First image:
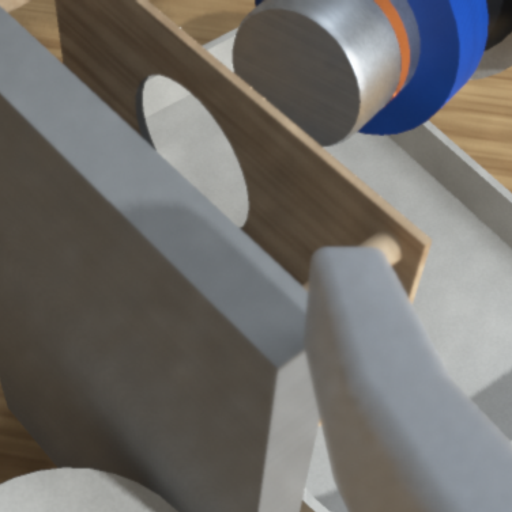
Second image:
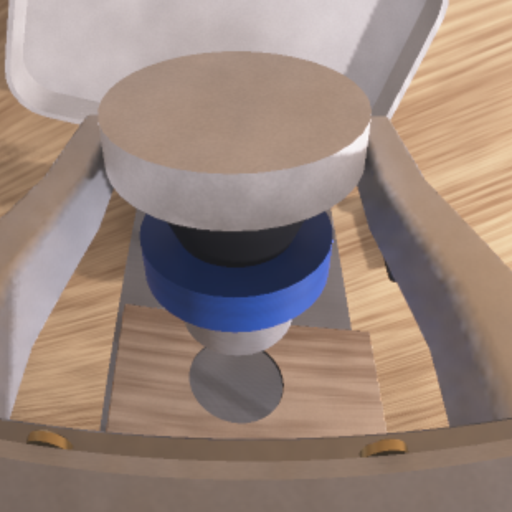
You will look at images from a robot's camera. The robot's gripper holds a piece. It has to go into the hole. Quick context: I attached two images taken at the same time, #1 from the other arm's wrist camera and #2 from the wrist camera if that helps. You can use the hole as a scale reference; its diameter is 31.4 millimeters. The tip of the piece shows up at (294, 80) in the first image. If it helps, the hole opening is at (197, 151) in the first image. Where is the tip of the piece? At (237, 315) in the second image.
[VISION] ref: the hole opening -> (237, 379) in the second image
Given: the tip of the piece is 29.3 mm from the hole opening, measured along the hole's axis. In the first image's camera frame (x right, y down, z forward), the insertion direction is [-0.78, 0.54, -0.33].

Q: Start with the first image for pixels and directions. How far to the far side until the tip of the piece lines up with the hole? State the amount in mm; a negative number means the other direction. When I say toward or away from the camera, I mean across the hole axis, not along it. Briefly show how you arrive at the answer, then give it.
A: The first image: leading end at (294, 80), hole at (197, 151)
The second image: leading end at (237, 315), hole at (237, 379)
Let g be the gap along the axis, d the offset away from the first image's camera, and s the offset downward in the first image
s ≈ -1.6 mm
In the first image it looks 23.0 mm out along the axis: 0.9 g - 0.43 d = 23.0
In the second image it looks -7.7 mm across the axis (right is positive): -0.84 d + 0.55 s = -7.7
Solving: g = 29.4 mm, d = 8.1 mm
So: -8.1
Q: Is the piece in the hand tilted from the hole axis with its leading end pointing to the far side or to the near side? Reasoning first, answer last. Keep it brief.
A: Leading end at (294, 80)
30 mm back along its center line: (374, 12)
If it were straight, that would be at (403, 12)
The difference has a component of 21.5 px to the far side
At about 3.1 px/mm, that's 21.5 / 3.1 = 6.9 mm
Its back end leans asin(6.9 / 30) = 13° that way, so its leading end points to the near side
So: Near side
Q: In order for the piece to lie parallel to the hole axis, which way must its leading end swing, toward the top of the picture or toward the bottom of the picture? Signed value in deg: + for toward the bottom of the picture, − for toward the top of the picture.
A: -6
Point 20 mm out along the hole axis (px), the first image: (281, 99)
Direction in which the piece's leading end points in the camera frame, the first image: [-0.61, 0.59, -0.52]
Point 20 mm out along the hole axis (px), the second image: (251, 350)
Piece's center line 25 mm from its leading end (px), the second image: (236, 250)
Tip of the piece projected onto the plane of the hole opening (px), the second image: (219, 362)
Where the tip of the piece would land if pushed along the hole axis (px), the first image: (176, 153)
